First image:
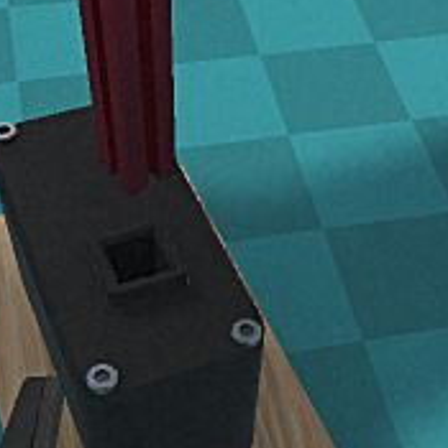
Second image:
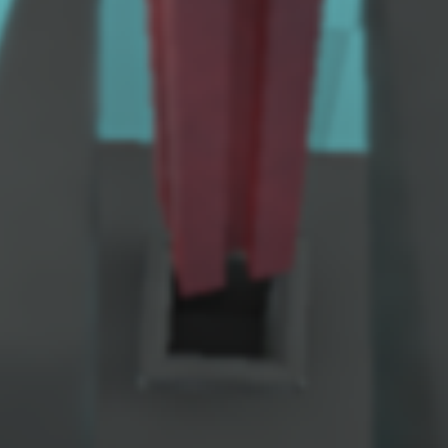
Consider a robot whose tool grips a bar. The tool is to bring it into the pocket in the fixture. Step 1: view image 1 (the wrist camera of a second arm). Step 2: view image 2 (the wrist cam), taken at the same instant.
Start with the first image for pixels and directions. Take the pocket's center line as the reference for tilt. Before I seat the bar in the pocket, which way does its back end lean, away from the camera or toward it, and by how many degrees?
Toward the camera, by 2 degrees.
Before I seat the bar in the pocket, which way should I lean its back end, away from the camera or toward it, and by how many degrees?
Away from the camera, by 2 degrees.
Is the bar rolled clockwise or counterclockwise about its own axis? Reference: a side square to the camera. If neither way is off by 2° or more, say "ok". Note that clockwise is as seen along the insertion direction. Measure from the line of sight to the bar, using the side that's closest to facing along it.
Counterclockwise
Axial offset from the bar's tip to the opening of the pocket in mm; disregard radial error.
24.4 mm
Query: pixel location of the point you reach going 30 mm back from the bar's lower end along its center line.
[126, 27]
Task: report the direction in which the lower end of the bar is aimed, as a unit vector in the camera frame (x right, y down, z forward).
[-0.03, 0.50, 0.86]
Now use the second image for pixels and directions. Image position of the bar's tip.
[223, 232]
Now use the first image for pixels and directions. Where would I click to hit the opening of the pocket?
[136, 254]
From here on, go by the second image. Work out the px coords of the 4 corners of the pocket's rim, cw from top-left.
[172, 251], [279, 256], [276, 357], [166, 352]
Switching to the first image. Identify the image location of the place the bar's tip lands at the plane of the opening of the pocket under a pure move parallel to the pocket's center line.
[145, 256]
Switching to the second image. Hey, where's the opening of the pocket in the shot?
[223, 304]
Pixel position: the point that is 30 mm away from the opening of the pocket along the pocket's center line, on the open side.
[240, 191]
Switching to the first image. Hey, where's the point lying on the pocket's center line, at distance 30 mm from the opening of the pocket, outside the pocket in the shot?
[125, 143]
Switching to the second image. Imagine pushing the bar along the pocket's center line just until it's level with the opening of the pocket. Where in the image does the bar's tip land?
[212, 318]
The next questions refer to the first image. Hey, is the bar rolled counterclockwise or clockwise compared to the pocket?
Counterclockwise
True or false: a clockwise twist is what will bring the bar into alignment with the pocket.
True
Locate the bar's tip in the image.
[138, 168]
